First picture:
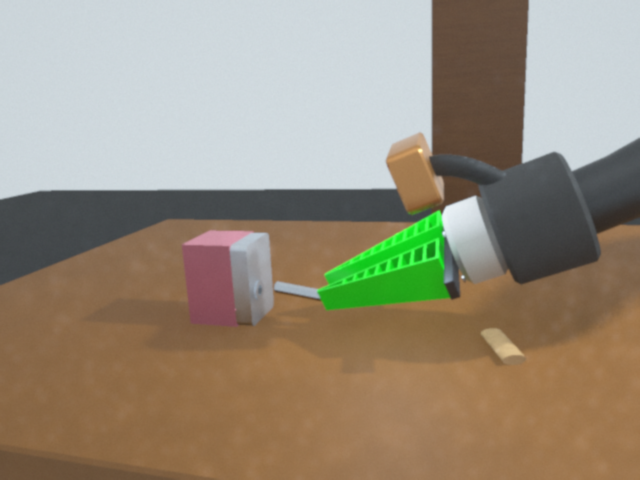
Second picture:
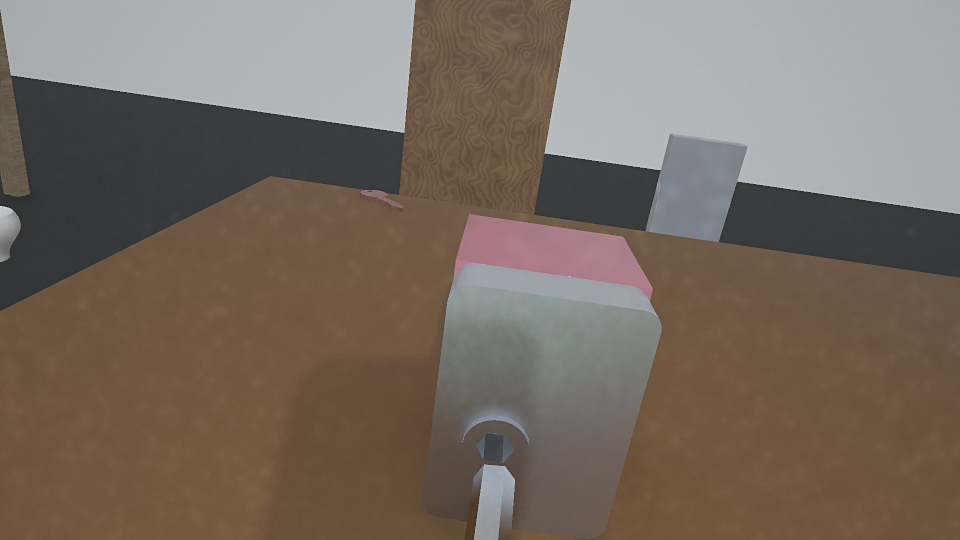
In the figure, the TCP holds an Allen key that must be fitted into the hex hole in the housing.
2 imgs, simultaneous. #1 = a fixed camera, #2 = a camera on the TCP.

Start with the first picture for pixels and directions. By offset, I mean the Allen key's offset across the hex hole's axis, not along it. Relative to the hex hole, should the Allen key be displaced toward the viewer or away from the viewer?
Away from the viewer
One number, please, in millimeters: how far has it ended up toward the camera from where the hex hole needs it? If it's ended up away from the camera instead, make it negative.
+1 mm
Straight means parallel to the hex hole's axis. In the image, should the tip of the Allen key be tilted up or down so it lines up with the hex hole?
down
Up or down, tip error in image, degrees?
Up 8°
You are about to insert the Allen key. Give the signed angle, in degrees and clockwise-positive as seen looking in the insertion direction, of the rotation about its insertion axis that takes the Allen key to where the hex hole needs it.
+8°
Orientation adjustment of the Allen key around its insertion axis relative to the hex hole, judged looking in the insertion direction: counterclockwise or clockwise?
clockwise
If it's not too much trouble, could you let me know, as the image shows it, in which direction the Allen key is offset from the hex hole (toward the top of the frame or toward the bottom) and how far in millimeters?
Toward the top of the frame, 3 mm
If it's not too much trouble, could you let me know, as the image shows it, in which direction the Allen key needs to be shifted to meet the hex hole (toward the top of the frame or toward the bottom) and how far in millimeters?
Toward the bottom of the frame, 3 mm
